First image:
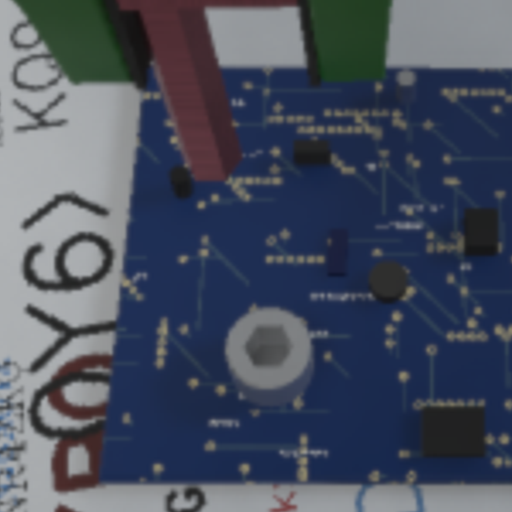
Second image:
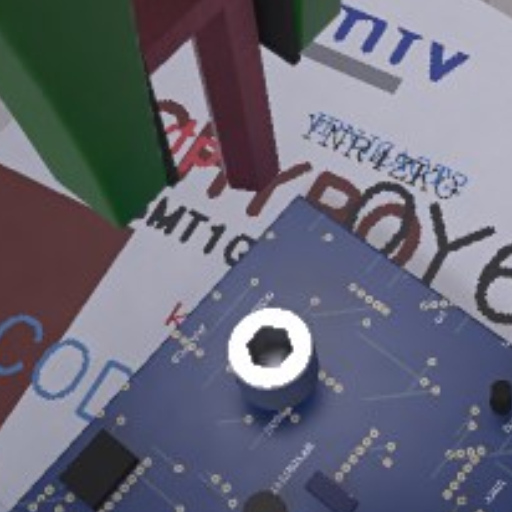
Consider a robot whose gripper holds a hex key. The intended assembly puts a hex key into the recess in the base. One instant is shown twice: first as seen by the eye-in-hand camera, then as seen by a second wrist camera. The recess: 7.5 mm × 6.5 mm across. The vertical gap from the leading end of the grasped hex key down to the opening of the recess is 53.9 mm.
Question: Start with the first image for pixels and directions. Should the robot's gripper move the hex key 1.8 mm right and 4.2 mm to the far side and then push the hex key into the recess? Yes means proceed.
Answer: No. That move goes the wrong way. Shift the hex key 1.8 mm right and 4.2 mm to the near side. Then push it straight in.
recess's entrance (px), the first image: (268, 346)
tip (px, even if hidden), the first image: (213, 159)
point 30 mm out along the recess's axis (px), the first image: (252, 268)
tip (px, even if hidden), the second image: (250, 169)
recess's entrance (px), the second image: (269, 346)
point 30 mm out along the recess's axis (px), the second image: (240, 259)
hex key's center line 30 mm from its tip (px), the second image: (219, 11)
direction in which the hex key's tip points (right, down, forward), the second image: [0.02, 0.53, 0.85]
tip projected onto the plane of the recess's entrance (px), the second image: (301, 346)
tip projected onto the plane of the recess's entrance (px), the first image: (250, 323)
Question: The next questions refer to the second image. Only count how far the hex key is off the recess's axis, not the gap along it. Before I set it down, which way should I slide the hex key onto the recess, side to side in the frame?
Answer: Left
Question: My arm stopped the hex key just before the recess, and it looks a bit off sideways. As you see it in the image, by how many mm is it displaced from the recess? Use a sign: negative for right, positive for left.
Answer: -4.4 mm
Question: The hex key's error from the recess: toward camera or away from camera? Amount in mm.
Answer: Toward camera, 1.5 mm.
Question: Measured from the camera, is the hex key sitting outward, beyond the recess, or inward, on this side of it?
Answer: Inward
